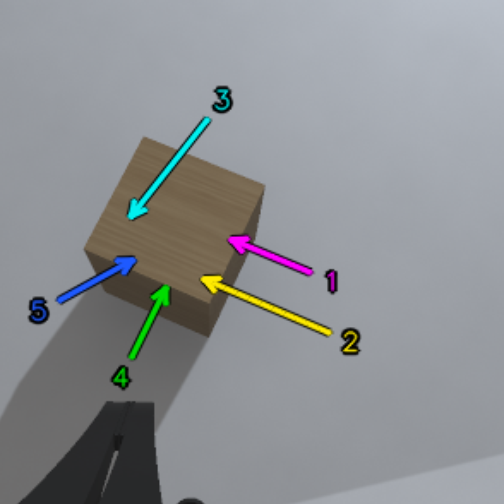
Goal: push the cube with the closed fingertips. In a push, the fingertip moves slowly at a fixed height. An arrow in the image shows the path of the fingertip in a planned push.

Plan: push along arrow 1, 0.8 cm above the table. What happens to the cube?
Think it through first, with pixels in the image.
The push goes from (309, 272) to (231, 239).
In the image, it goes mostly left.
The center of mass is at (178, 243). Projected to the push's height, it's at (180, 258).
The push's line passes above the center of mass.
Pushing left, above the center of mass, turns it counterclockwise.
Answer: It slides, and turns counterclockwise by about 10° (seen from above).
